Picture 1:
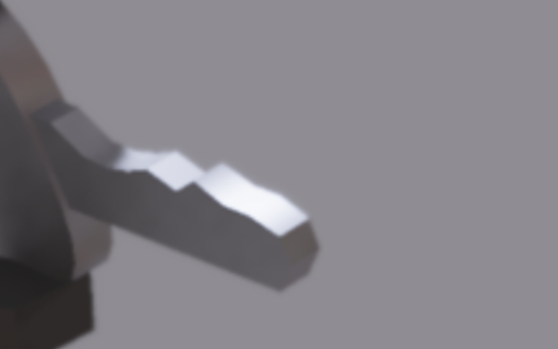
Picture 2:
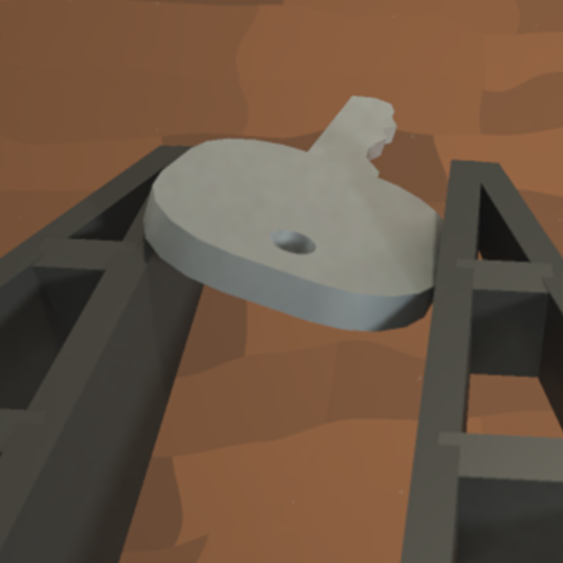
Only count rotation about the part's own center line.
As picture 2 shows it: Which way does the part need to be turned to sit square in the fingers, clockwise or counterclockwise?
counterclockwise
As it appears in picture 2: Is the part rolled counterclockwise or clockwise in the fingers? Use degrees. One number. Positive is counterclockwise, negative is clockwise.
-18.0
